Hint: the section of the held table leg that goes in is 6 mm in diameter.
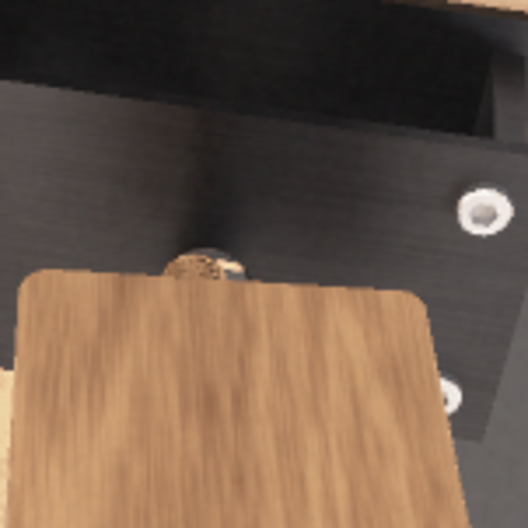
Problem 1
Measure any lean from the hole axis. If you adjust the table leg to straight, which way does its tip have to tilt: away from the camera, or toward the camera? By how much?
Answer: Toward the camera, 3 degrees

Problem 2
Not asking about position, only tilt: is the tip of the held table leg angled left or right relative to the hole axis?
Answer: Left

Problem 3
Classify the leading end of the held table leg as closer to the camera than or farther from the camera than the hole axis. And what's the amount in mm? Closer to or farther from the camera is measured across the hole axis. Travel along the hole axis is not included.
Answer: Closer, 0.8 mm

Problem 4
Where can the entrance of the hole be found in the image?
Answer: (207, 283)

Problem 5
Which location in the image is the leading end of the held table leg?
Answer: (193, 279)

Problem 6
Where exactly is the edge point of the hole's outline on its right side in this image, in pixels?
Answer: (246, 290)

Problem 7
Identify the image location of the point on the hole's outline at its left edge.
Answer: (167, 276)

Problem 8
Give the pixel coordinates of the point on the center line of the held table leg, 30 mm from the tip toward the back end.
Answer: (208, 503)

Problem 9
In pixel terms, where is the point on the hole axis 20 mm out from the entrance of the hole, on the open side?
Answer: (181, 430)

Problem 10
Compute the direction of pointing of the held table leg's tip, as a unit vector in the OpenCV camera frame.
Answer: [0.00, -0.66, 0.75]

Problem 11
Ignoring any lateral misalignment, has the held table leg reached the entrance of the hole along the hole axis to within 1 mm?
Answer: Yes

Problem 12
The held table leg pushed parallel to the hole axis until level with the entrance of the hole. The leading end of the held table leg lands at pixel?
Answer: (194, 274)

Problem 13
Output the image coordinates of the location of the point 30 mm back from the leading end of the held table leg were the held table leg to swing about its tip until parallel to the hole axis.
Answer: (150, 511)
